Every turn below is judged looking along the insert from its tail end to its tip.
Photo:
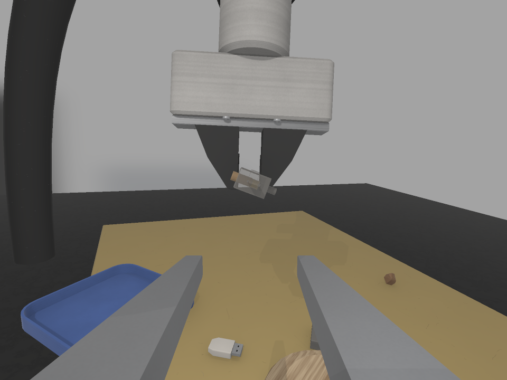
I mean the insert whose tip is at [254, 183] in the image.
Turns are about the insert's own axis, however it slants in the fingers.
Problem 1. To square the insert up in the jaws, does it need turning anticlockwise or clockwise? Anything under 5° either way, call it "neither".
clockwise
